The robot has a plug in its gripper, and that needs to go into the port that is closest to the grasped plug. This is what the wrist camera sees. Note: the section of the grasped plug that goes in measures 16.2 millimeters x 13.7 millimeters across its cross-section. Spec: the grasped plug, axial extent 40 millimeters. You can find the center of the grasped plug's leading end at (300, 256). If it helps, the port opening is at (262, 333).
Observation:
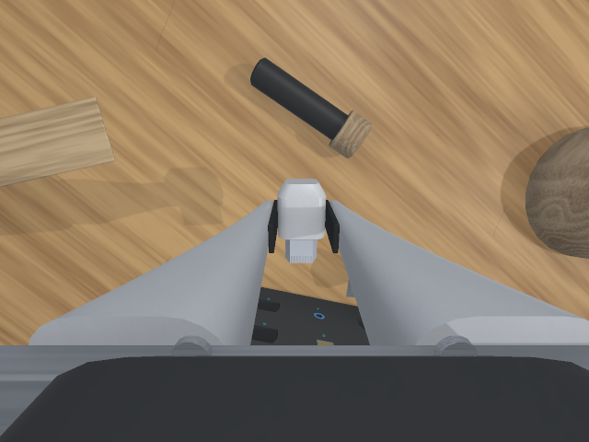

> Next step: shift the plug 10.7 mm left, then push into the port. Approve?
No. Swing the plug's back end 12° right and 12° away from the camera, pivoting on its tip. Then make that move, and slide it straight in.
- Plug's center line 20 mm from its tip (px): (301, 220)
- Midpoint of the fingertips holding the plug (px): (301, 210)
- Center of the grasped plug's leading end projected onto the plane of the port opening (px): (281, 338)
